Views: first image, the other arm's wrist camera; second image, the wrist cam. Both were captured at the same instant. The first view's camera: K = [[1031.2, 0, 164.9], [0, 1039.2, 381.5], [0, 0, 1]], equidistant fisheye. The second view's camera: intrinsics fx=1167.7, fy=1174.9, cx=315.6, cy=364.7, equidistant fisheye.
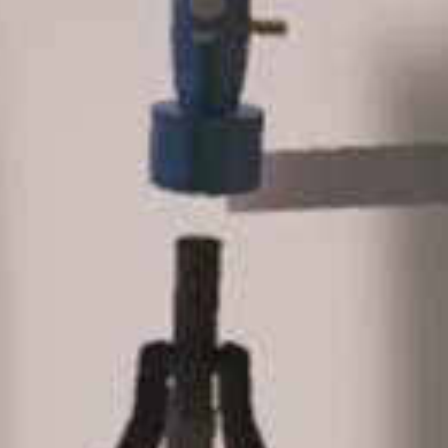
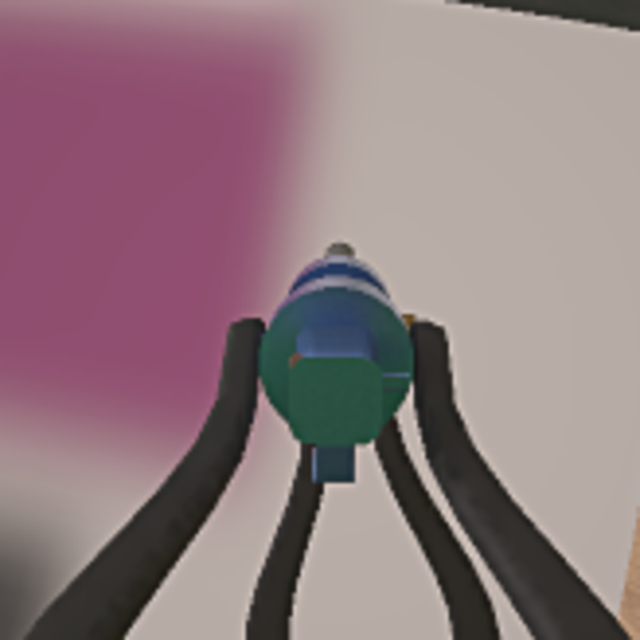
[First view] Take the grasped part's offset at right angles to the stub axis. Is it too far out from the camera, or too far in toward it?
Too far out from the camera, 6.9 mm.

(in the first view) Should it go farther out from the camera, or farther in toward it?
Farther in toward the camera, 6.9 mm.

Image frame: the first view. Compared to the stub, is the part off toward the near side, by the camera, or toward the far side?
Toward the far side, 6.9 mm.
